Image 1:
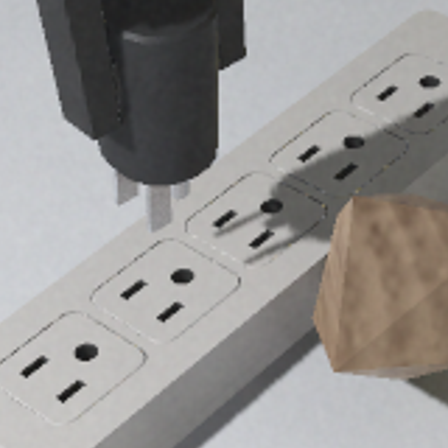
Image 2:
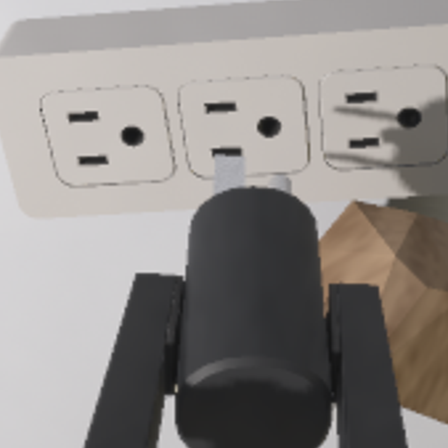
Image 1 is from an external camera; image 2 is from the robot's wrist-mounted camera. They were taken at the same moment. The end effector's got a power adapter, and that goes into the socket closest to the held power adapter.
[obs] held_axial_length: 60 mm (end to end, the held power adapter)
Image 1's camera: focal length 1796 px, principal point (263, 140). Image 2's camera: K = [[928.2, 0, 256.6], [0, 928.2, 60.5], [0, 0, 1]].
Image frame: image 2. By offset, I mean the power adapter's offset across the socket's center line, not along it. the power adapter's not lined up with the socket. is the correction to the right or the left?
to the left
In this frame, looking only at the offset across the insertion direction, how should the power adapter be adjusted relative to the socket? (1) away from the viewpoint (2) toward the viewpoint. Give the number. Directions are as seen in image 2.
1
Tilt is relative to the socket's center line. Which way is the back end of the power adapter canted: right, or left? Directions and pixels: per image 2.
It's canted right.
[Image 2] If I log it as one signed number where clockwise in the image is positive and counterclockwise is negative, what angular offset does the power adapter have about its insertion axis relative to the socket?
8°
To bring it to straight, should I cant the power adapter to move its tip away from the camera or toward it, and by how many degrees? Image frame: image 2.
Tip away from the camera, 4°
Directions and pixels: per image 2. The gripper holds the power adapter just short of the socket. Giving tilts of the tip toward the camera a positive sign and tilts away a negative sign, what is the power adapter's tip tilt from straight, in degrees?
+4°
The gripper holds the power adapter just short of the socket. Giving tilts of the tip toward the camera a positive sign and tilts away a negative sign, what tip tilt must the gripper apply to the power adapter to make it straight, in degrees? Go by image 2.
-4°
